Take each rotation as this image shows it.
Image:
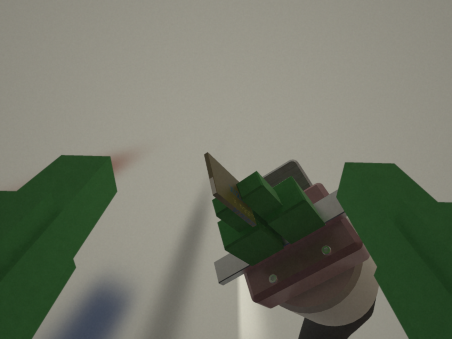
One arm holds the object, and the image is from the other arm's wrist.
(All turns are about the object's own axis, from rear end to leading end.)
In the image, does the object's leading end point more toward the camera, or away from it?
Toward
